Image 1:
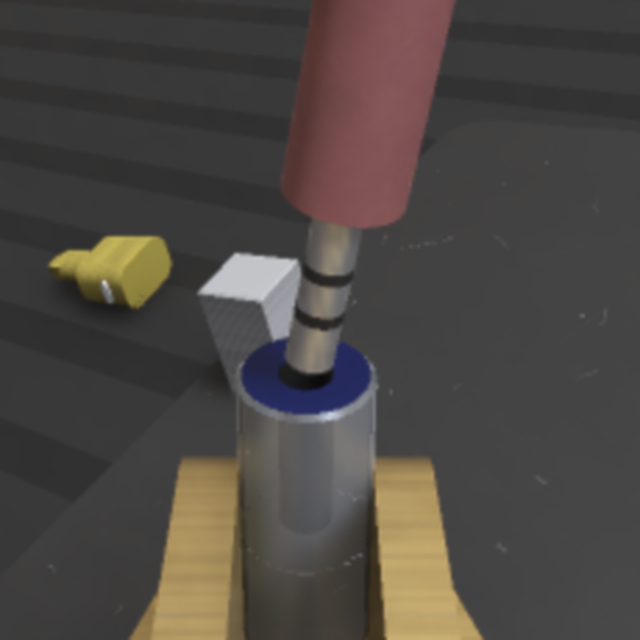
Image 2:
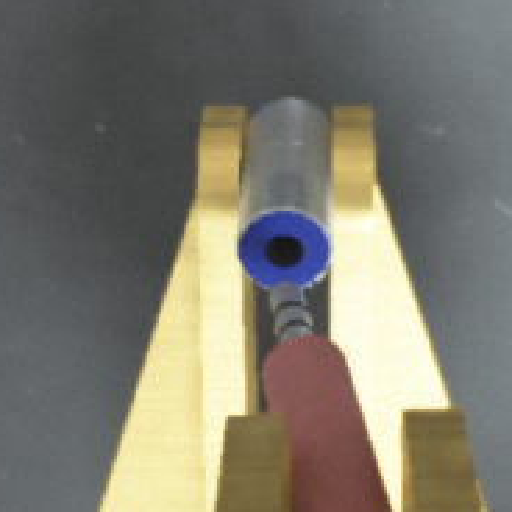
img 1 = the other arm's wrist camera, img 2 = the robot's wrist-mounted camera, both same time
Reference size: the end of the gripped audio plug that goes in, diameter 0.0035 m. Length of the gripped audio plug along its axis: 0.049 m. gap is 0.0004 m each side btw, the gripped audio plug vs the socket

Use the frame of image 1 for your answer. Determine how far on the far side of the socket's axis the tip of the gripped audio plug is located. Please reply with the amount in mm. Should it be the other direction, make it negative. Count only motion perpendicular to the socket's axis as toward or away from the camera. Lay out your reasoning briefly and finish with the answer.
Image 1: tip at (308, 364), socket at (306, 373)
Image 2: tip at (285, 292), socket at (284, 251)
Let g be the gap along the axis, d the offset away from image 1's camera, and s the offset to the right in image 1
s ≈ 0.1 mm
In image 1 it looks 0.7 mm out along the axis: 0.8 g + 0.6 d = 0.7
In image 2 it looks 4.3 mm out along the axis: 0.53 g - 0.85 d - 0.05 s = 4.3
Solving: g = 3.2 mm, d = -3.1 mm
Final answer: -3.1
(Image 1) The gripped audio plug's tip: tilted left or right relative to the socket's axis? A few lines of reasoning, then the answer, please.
Tip at (308, 364)
20 mm back along its center line: (360, 112)
If it were straight, that would be at (308, 109)
The difference has a component of 52.0 px right
At about 15.71 px/mm, that's 52.0 / 15.71 = 3.3 mm
Its back end leans asin(3.3 / 20) = 9° that way, so its tip points left
Final answer: left
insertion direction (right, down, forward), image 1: [0.00, 0.85, 0.52]
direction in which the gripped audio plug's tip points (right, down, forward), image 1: [-0.17, 0.84, 0.51]
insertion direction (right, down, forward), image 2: [-0.02, -0.52, 0.86]
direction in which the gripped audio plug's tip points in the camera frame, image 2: [-0.19, -0.50, 0.84]
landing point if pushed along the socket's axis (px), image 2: (285, 275)
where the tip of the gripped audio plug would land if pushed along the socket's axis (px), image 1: (308, 399)
